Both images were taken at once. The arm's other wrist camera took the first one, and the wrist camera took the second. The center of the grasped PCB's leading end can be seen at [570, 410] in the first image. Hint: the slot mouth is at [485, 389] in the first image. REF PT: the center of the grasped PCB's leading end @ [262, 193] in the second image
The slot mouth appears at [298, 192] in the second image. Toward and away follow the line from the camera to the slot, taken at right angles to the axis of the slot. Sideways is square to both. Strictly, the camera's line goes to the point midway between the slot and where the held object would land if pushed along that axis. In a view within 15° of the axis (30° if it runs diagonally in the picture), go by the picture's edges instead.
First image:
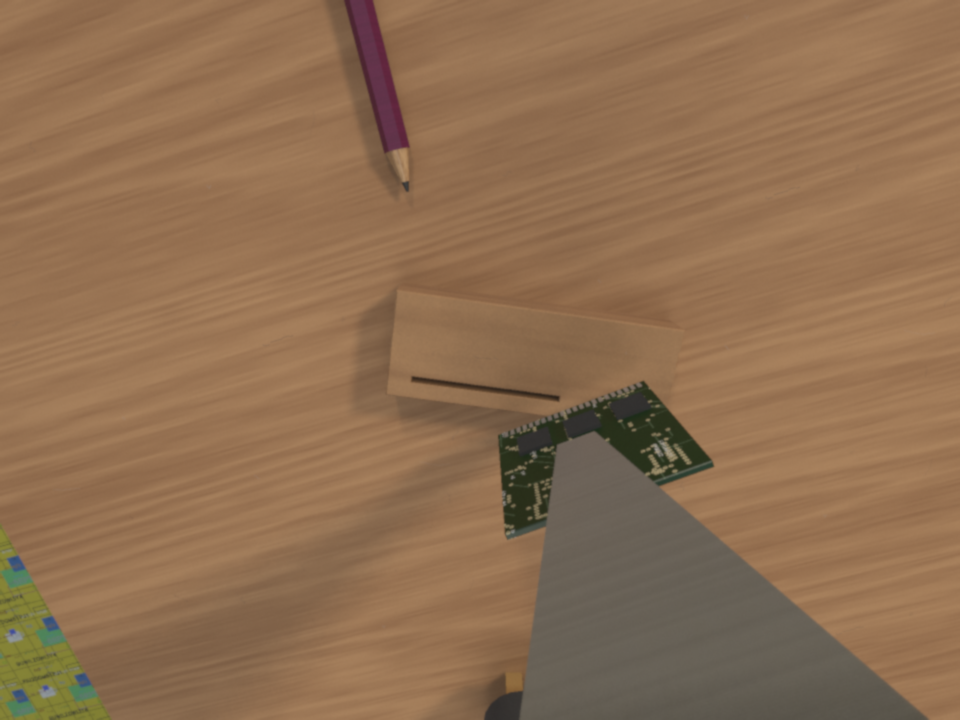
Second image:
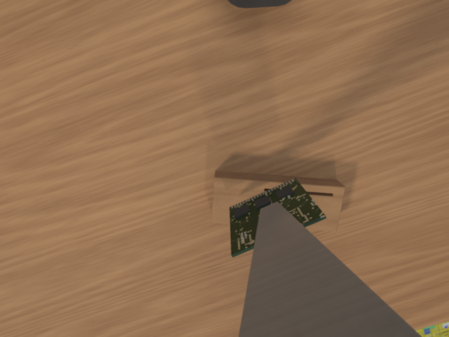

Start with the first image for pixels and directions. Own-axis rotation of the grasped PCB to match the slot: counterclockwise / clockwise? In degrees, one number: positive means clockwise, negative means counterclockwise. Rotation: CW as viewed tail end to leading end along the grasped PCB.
30
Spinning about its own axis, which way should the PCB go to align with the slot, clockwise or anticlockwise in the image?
It should go clockwise.
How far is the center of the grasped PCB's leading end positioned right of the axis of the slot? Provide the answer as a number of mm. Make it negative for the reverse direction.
24
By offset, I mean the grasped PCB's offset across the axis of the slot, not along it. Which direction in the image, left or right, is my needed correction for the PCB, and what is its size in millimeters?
Left, 24 mm
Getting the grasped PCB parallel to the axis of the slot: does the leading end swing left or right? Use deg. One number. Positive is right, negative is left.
0
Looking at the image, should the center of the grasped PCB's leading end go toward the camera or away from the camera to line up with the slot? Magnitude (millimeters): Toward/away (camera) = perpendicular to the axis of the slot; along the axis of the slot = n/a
toward, 9 mm
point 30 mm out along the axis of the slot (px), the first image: [486, 424]
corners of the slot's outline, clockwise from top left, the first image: [411, 376], [559, 396], [558, 402], [411, 382]
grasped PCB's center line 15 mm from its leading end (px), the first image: [578, 428]
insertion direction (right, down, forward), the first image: [0.00, -0.27, 0.96]
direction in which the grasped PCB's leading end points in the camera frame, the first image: [0.00, -0.27, 0.96]
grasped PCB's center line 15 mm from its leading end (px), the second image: [265, 202]
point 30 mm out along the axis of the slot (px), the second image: [311, 210]
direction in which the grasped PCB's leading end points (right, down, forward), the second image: [0.00, -0.27, 0.96]
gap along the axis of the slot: 8 mm
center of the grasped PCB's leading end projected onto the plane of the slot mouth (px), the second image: [260, 189]
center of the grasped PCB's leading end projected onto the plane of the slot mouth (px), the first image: [566, 400]
